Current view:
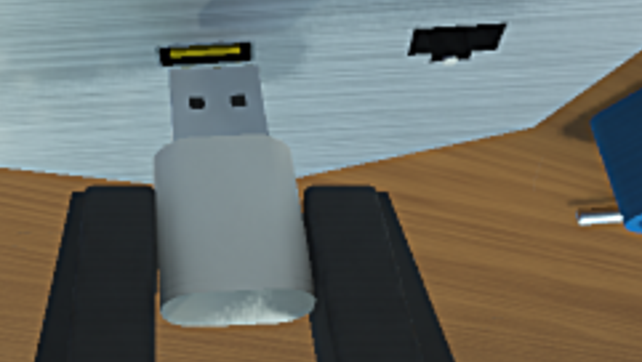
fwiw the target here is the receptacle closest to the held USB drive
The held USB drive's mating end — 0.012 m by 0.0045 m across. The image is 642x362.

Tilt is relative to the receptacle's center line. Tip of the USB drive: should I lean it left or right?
Right.
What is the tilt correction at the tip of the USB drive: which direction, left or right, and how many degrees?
Right, 2°
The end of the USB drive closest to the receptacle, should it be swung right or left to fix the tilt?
It should be swung right.
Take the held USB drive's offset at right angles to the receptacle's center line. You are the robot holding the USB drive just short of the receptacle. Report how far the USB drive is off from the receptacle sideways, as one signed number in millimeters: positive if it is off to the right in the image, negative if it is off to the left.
+1 mm
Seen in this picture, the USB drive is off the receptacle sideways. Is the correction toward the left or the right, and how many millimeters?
Toward the left, 1 mm
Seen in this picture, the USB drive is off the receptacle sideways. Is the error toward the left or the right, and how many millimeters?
Toward the right, 1 mm
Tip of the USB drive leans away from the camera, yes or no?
Yes
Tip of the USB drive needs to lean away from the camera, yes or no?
No
